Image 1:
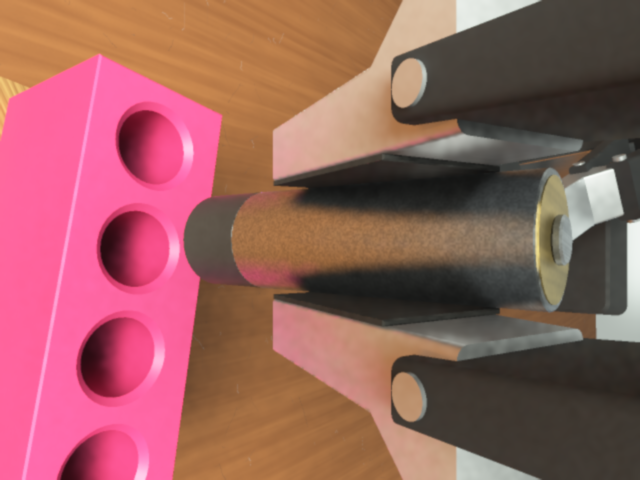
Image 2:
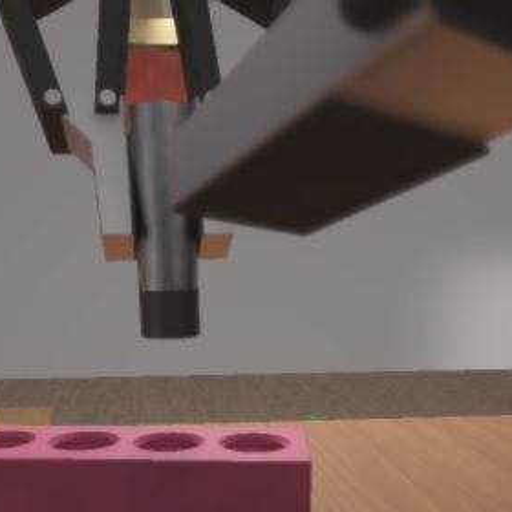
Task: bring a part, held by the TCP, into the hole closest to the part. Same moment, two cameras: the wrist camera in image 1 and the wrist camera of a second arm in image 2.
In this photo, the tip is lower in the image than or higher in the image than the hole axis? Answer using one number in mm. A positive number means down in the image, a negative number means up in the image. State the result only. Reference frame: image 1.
-1.7
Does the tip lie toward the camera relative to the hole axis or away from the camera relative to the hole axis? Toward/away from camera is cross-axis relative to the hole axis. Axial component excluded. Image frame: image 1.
toward
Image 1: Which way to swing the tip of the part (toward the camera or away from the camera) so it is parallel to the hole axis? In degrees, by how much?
0 degrees
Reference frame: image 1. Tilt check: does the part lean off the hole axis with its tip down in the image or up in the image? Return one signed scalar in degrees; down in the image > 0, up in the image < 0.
-1
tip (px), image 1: (218, 240)
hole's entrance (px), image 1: (141, 248)
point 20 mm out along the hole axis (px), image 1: (190, 248)
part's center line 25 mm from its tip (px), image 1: (311, 240)
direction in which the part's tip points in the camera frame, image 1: [-0.79, 0.00, 0.62]
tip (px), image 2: (170, 336)
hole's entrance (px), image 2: (168, 441)
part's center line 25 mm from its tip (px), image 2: (167, 252)
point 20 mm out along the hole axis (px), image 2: (167, 379)
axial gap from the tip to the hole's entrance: 33.0 mm
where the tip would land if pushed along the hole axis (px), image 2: (173, 439)
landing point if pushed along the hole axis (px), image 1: (131, 242)
